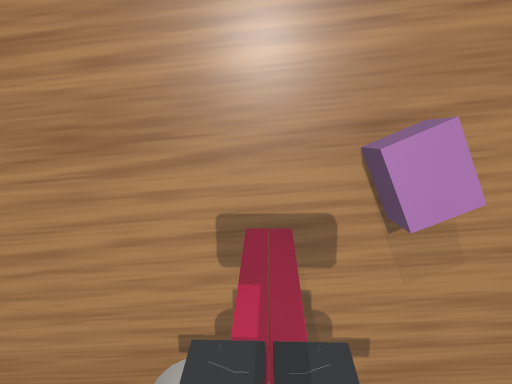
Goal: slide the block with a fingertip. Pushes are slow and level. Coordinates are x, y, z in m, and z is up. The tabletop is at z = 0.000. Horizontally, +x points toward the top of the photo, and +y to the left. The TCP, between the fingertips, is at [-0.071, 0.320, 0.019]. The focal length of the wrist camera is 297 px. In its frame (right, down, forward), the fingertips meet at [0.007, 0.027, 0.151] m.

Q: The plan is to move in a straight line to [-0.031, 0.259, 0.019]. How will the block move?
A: It slides, and turns clockwise by about 25° (seen from above).
